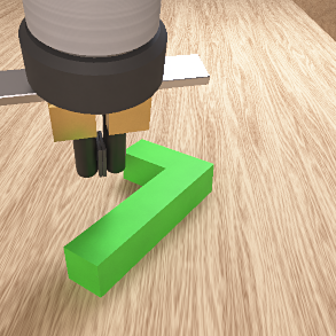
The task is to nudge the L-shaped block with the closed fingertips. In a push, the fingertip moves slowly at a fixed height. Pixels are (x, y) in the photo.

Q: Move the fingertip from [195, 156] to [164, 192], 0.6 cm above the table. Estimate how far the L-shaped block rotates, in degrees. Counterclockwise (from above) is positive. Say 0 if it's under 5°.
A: 0
